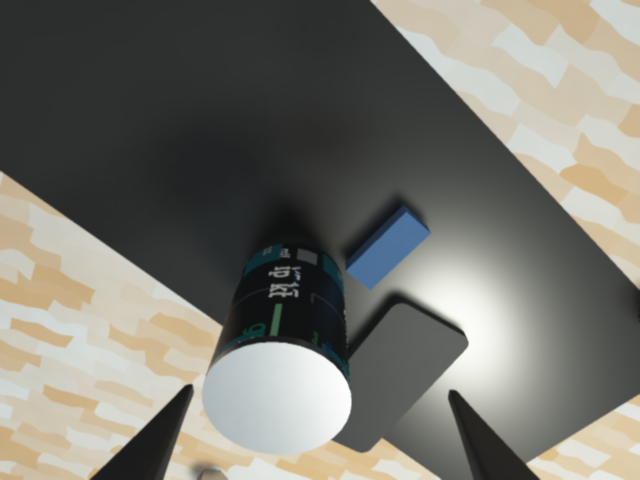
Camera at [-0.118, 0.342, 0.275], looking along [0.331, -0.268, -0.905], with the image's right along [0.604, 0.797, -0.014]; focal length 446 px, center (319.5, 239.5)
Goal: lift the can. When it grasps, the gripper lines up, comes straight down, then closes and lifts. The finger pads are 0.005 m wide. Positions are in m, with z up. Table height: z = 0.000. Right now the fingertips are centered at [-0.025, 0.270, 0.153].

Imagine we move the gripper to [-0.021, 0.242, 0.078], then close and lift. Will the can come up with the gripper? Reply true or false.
false
